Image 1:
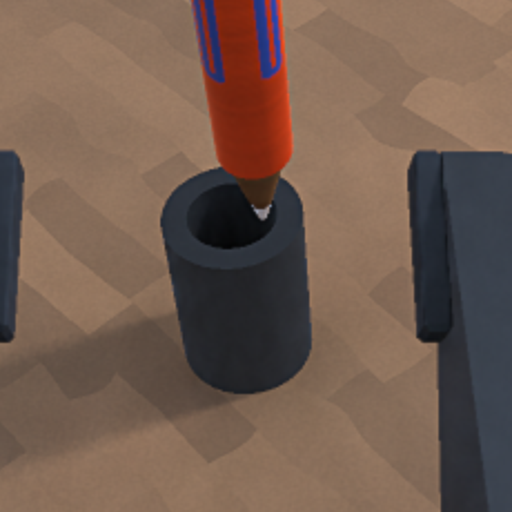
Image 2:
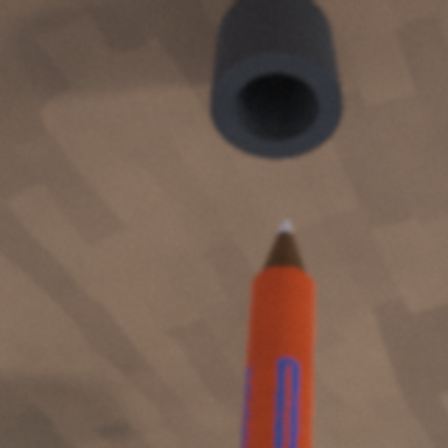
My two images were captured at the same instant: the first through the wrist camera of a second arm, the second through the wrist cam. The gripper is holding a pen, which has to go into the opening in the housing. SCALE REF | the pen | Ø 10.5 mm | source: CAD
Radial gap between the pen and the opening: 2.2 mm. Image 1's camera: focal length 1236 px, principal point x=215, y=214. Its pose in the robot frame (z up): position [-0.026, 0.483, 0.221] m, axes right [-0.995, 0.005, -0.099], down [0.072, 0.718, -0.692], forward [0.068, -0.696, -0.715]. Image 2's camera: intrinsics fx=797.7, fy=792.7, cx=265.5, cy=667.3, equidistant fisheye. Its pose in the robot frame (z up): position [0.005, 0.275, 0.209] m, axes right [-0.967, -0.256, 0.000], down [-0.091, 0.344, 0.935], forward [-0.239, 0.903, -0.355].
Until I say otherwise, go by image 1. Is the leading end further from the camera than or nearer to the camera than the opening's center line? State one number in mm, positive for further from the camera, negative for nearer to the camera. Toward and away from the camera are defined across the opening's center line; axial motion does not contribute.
-15
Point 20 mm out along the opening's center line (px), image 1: x=219, y=123
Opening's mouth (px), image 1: x=231, y=215
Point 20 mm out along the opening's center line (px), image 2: x=277, y=165
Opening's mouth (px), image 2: x=276, y=107
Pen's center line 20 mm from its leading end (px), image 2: x=282, y=305
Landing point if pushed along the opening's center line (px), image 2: x=284, y=177
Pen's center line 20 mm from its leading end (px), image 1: x=251, y=128
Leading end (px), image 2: x=285, y=221
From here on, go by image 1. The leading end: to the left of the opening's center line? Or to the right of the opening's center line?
Right
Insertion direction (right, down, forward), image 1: [0.10, 0.69, 0.71]
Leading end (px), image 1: x=262, y=216
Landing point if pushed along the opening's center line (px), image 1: x=269, y=282
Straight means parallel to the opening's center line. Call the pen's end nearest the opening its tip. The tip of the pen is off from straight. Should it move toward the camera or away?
toward
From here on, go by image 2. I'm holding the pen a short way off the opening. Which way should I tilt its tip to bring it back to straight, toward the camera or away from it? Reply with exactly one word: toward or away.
away
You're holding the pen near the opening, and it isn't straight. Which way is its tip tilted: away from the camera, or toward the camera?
toward
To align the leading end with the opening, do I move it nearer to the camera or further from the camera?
Nearer
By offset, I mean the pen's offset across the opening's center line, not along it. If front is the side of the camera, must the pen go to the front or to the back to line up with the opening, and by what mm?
To the front, 16 mm.
